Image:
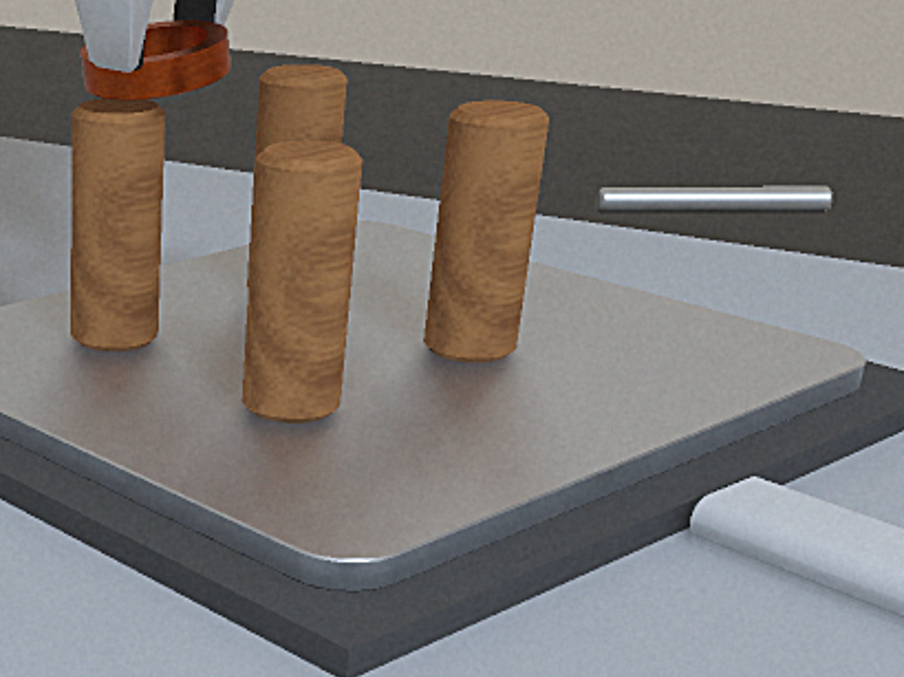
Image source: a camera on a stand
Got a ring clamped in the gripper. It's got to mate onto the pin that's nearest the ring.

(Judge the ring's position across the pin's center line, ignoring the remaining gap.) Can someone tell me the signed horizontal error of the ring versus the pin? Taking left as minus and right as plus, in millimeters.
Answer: +7.3 mm

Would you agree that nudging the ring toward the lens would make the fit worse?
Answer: No

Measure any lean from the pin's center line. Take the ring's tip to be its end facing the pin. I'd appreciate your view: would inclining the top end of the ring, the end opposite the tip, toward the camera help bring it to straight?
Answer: No

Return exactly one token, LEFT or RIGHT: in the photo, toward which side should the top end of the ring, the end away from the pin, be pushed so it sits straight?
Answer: RIGHT

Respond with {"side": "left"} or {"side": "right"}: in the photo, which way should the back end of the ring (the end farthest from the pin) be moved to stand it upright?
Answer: {"side": "right"}

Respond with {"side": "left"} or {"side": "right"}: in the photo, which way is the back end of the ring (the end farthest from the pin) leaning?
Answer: {"side": "left"}
